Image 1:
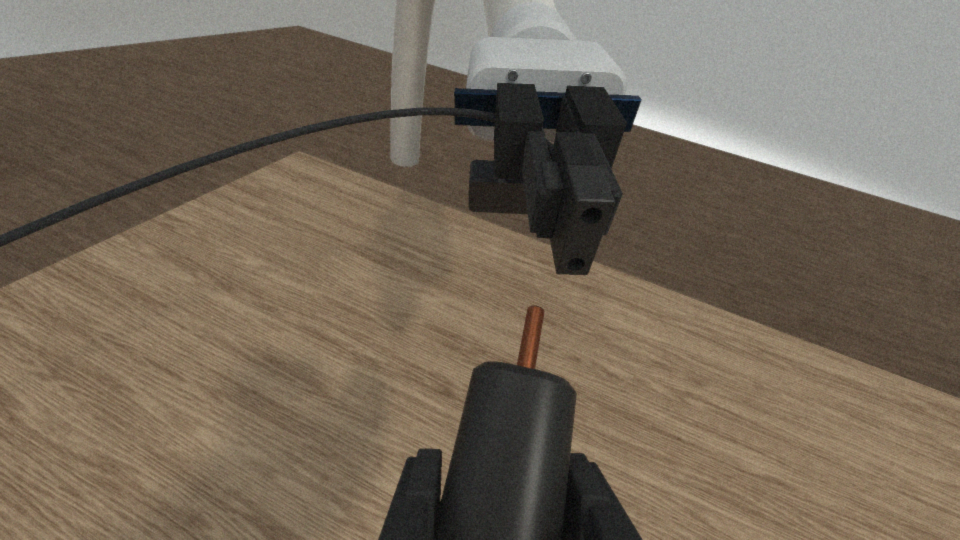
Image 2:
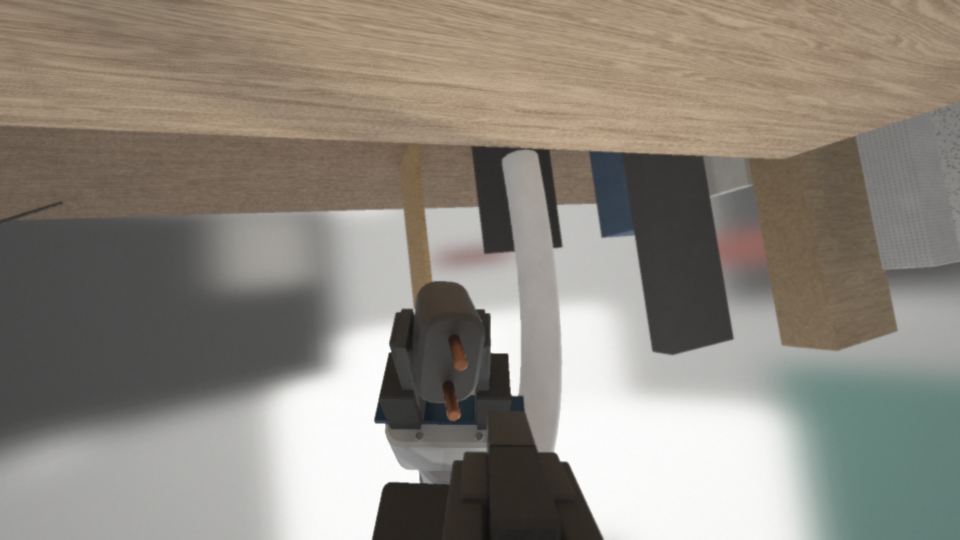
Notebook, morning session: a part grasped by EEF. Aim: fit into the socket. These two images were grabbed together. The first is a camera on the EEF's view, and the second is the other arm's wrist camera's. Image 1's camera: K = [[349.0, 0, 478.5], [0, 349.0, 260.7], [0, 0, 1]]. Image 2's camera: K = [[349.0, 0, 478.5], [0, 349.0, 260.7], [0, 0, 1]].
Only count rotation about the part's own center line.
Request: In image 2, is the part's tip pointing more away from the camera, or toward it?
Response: toward

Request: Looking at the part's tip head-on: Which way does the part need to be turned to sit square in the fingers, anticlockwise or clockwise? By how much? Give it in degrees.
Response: anticlockwise, 7.5°

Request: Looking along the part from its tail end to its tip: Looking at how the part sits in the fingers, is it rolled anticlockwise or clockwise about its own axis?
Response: anticlockwise

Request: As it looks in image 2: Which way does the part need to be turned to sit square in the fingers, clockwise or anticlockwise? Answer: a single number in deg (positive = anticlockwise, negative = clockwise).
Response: +7.5
